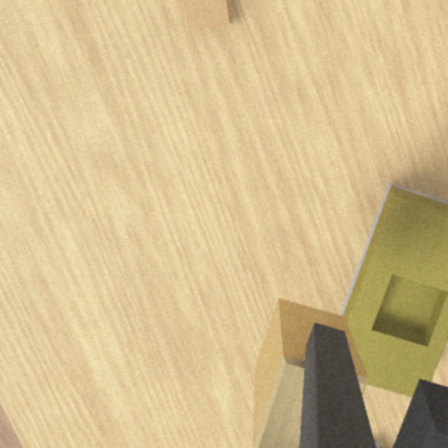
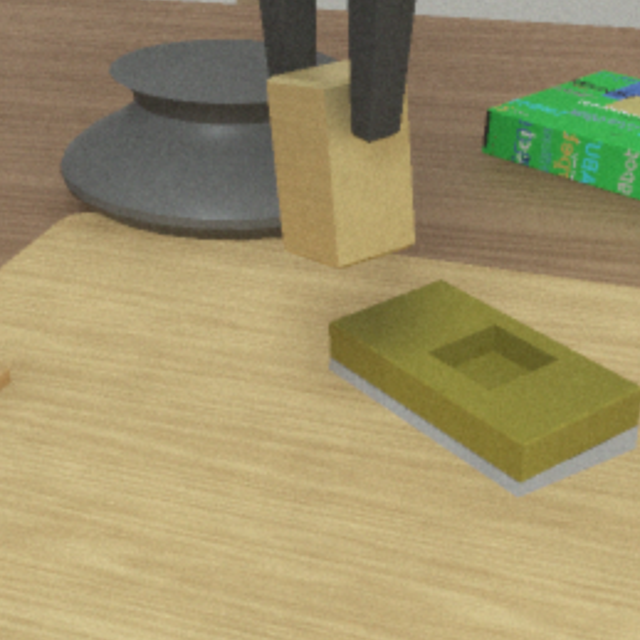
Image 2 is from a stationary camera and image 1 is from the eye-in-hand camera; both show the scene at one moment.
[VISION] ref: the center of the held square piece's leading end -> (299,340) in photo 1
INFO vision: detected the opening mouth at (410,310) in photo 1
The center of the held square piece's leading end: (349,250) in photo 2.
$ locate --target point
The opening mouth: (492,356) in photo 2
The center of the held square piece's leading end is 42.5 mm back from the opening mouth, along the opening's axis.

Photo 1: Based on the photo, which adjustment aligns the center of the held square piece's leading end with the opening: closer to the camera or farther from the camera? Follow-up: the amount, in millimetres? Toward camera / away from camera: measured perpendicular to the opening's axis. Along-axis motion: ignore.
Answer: Farther, 23.0 mm
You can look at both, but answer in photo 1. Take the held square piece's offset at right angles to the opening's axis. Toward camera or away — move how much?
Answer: 23.0 mm away from the camera.
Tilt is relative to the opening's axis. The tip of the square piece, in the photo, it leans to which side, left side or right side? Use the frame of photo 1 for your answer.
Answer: left
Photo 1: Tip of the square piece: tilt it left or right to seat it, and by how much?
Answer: Right by 7°
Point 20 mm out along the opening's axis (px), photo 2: (497,285)
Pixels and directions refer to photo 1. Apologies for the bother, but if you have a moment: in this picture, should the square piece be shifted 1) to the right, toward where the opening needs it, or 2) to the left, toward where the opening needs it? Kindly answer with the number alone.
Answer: 1
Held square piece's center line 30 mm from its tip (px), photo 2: (337,110)
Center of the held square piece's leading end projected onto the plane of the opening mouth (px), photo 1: (302,273)
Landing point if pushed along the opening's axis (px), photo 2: (351,412)
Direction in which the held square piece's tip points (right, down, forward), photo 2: [0.11, 0.89, 0.45]
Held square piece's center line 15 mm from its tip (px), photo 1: (304,365)
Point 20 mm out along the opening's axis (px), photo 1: (421,341)
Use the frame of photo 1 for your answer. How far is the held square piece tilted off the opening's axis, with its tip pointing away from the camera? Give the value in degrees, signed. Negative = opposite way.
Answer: 7
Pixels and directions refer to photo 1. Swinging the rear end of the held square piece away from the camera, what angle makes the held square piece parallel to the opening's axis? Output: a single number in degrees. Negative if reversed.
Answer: 7
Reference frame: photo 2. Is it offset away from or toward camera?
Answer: Toward
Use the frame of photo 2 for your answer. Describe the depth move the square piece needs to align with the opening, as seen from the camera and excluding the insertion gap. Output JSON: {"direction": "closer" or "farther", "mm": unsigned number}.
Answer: {"direction": "farther", "mm": 27.8}
